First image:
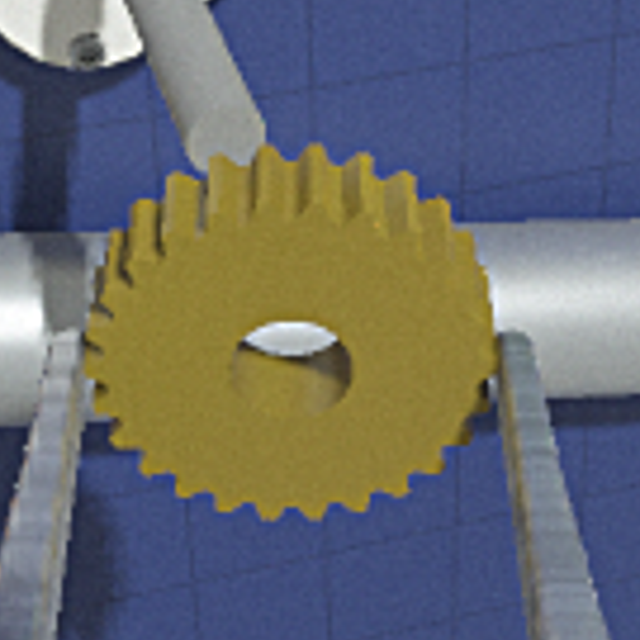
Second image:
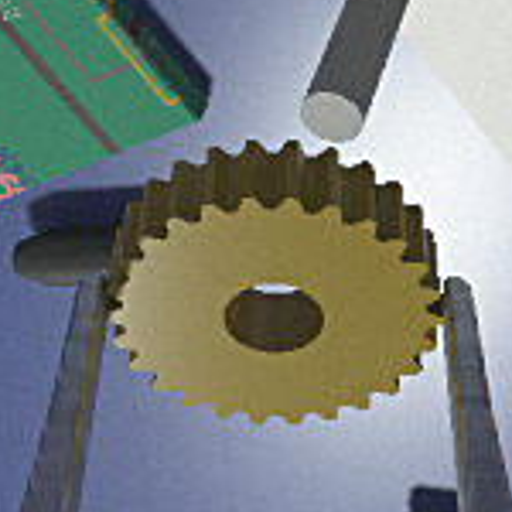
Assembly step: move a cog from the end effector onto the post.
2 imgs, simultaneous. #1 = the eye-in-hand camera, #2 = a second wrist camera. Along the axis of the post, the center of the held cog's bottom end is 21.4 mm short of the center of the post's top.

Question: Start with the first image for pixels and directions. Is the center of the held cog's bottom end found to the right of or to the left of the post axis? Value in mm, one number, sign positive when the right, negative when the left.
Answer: -0.7

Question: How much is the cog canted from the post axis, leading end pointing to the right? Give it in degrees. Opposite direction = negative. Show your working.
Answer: Leading end at [291, 309]
10 mm back along its center line: [291, 398]
If it were straight, that would be at [328, 393]
The difference has a component of 36.2 px to the left
At about 14.38 px/mm, that's 36.2 / 14.38 = 2.5 mm
Its tail end leans asin(2.5 / 10) = 14° that way, so its leading end points to the right
So: +14

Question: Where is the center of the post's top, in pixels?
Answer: [226, 141]

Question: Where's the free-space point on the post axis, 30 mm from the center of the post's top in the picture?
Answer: [328, 366]

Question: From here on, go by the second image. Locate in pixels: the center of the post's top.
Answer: [331, 118]

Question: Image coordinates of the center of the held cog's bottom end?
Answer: [275, 259]

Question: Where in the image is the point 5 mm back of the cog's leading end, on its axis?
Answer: [274, 301]

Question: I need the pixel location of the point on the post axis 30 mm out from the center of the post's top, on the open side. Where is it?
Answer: [243, 339]

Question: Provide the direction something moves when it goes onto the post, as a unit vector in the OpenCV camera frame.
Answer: [0.31, -0.57, 0.76]

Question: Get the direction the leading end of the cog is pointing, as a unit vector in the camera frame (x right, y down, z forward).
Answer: [0.05, -0.58, 0.81]

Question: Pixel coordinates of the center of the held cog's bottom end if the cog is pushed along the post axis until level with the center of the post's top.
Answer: [334, 109]

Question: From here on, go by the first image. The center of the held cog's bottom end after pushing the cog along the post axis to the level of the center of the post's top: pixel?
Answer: [222, 155]

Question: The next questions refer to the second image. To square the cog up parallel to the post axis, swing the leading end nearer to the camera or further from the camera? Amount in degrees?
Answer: 5 deg nearer

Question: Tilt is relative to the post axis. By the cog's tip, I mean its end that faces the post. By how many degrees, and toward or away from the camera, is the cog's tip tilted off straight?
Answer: 5 degrees, away from the camera.
